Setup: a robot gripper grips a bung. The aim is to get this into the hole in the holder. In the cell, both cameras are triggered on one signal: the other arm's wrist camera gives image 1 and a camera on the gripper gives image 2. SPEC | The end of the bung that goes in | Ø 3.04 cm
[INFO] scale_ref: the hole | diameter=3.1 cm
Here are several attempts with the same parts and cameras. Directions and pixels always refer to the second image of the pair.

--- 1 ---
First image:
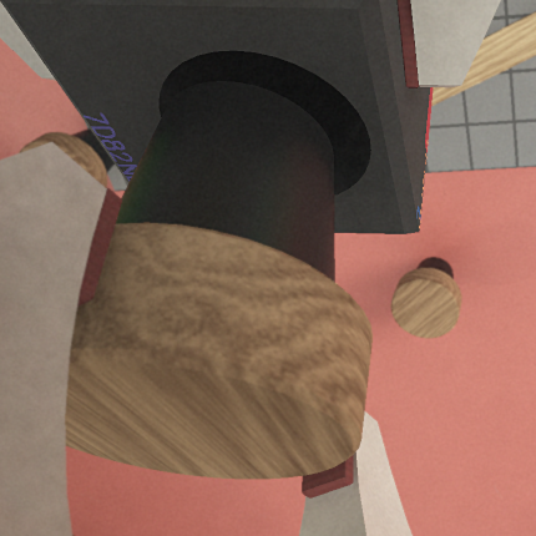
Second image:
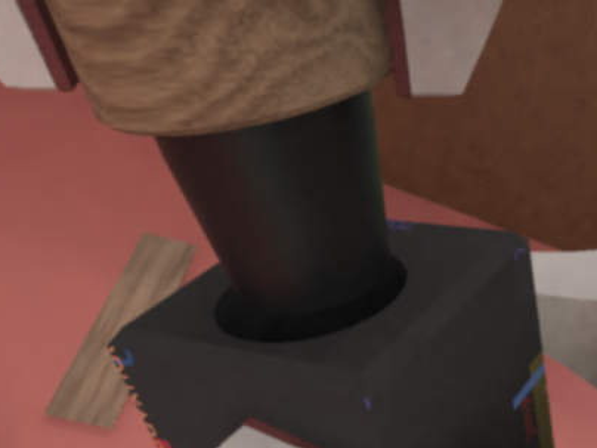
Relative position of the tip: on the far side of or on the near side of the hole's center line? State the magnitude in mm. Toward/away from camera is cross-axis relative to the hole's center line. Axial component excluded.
2.3 mm to the far side
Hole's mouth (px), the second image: [311, 291]

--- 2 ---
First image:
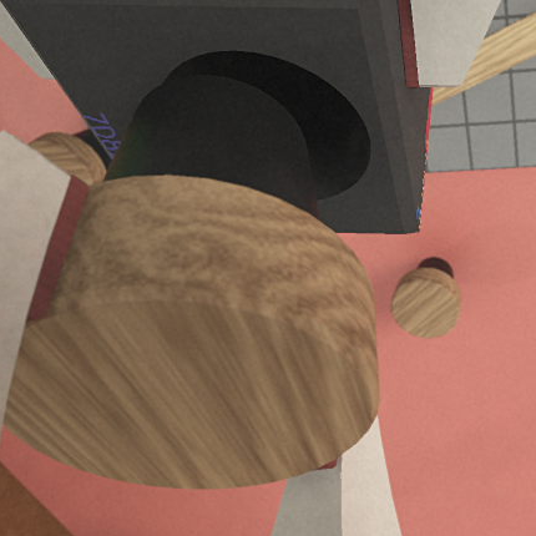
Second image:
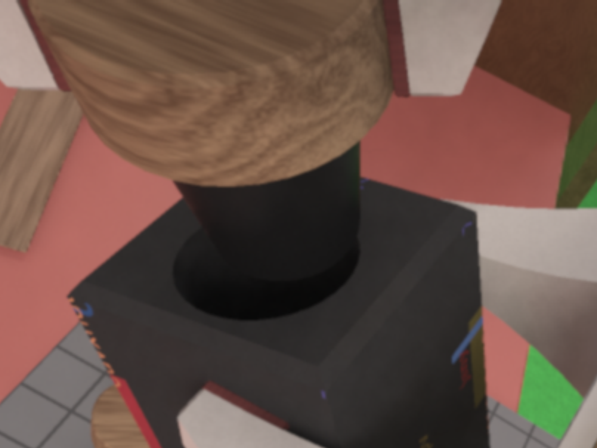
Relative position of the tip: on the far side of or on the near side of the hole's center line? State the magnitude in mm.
4.5 mm to the far side
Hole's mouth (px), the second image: [267, 257]
